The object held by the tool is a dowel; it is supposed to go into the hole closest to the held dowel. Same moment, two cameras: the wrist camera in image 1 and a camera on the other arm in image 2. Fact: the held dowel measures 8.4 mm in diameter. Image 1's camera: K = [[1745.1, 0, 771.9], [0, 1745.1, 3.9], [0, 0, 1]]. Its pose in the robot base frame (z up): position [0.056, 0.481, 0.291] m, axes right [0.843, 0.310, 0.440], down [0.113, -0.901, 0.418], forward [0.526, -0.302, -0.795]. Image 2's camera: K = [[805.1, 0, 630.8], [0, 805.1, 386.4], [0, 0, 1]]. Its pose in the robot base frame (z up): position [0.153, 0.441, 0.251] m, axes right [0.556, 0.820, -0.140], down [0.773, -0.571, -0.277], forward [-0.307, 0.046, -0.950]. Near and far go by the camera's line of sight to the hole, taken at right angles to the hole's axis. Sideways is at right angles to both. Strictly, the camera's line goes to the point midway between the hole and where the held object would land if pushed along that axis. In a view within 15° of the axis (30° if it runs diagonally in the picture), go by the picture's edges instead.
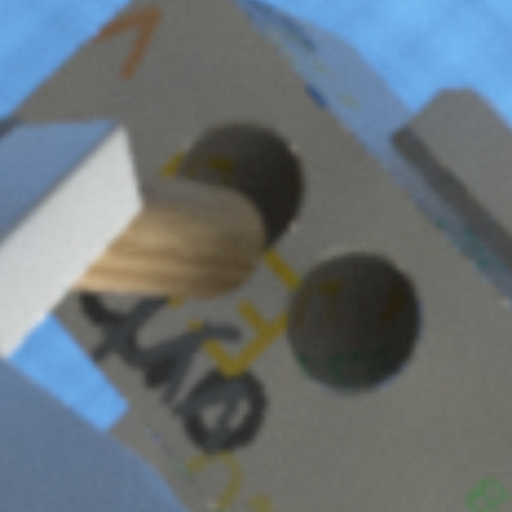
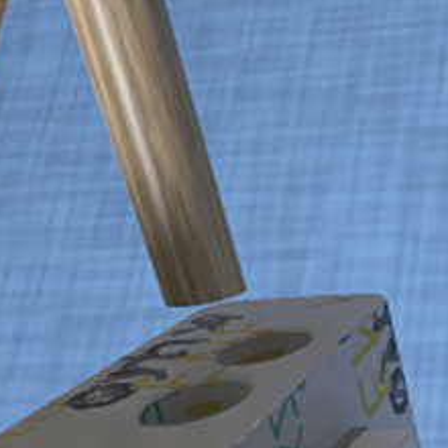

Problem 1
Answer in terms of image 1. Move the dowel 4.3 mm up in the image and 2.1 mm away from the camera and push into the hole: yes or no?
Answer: No. Swing the dowel's tail end 4° towards the camera, pivoting on its tip. Then make that move, and push it straight in.
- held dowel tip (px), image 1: (211, 243)
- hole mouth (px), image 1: (235, 189)
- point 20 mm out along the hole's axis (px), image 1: (123, 170)
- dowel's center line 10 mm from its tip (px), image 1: (145, 233)
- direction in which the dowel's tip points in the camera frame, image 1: [0.15, 0.20, 0.97]
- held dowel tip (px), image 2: (206, 296)
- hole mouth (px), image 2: (263, 345)
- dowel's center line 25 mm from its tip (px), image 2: (133, 55)
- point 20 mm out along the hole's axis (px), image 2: (211, 176)
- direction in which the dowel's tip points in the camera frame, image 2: [0.10, 0.93, 0.37]
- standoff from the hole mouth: 7.8 mm
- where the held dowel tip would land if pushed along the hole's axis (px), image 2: (227, 360)
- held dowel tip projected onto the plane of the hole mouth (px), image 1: (250, 246)
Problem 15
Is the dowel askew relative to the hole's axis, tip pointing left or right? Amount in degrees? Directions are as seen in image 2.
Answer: left, 1°
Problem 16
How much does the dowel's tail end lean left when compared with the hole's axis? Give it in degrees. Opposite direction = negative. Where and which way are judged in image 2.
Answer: -1
